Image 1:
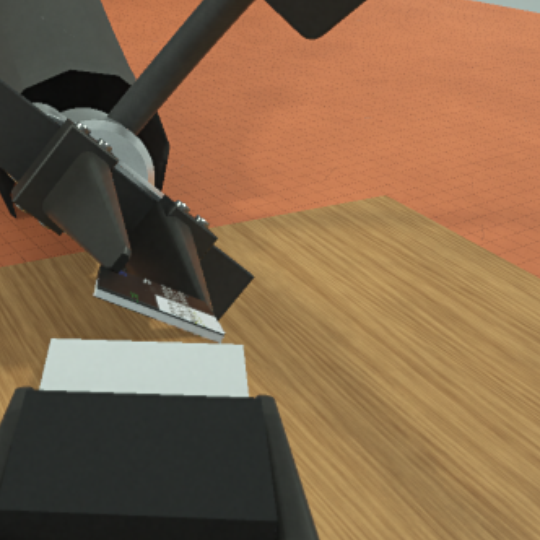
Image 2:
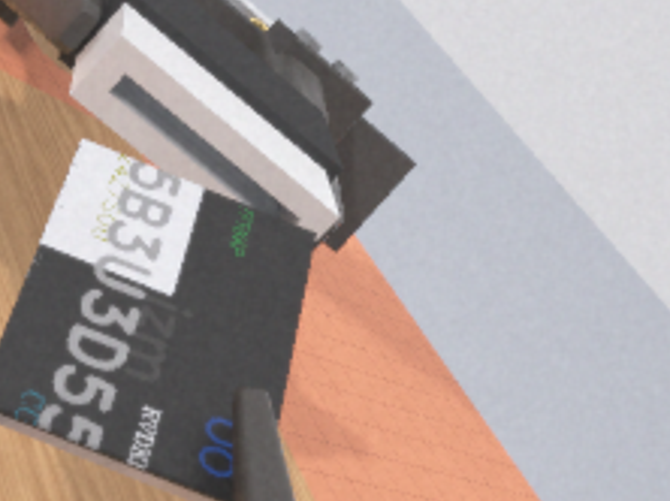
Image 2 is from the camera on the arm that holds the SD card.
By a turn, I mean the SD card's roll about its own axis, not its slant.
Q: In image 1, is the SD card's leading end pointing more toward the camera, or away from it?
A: Toward

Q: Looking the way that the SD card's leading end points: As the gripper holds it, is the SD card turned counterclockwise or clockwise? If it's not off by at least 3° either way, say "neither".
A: Clockwise
